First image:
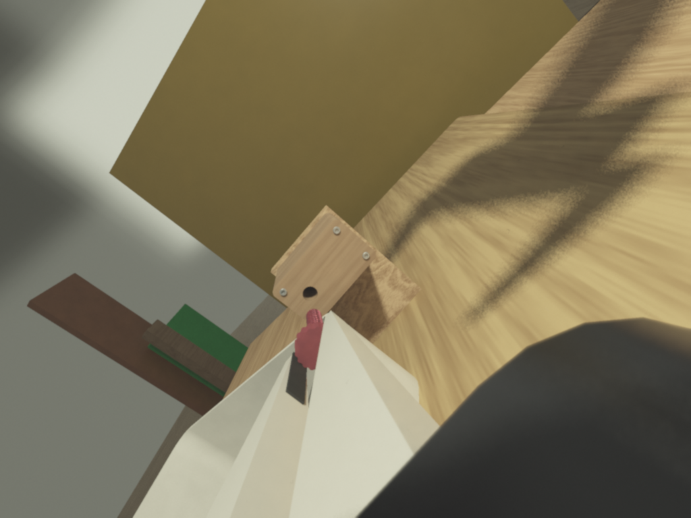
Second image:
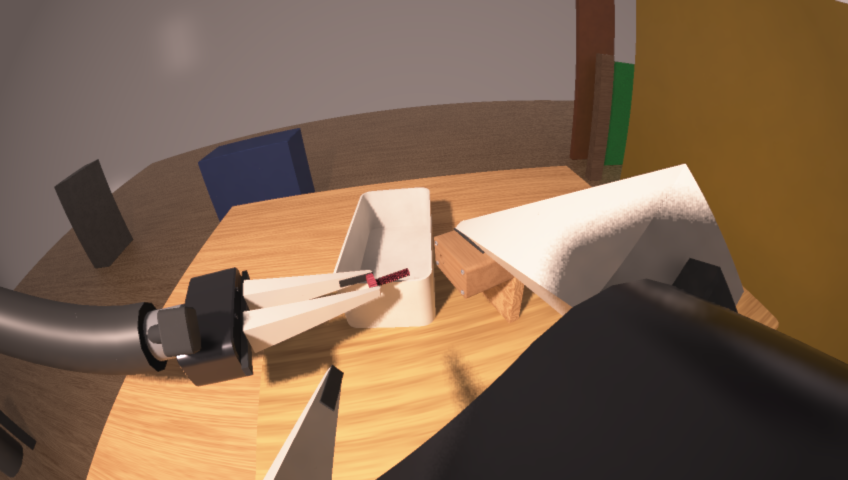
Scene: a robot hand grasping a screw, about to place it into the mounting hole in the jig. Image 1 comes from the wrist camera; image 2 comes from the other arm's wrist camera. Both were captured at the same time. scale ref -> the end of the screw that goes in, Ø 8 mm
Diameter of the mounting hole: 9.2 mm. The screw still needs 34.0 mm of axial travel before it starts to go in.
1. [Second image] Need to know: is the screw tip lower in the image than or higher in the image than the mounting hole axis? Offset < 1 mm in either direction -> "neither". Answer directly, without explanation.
neither
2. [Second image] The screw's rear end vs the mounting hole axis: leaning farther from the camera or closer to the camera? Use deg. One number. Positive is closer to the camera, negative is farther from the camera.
0
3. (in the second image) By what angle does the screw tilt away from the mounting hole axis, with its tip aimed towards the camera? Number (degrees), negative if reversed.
0
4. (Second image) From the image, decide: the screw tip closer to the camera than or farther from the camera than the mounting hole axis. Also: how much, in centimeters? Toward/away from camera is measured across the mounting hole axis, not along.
farther, 0.11 cm
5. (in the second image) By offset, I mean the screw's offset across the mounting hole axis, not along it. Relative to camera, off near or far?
Far
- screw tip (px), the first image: (313, 315)
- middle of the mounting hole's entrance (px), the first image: (310, 293)
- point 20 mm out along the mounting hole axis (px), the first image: (311, 304)
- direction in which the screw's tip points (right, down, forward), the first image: [-0.14, -0.20, 0.97]
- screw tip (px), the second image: (408, 271)
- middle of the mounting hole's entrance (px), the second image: (442, 259)
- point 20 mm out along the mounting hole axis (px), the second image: (422, 266)
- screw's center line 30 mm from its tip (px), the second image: (377, 282)
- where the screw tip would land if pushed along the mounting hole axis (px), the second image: (441, 259)
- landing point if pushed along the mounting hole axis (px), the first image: (311, 295)
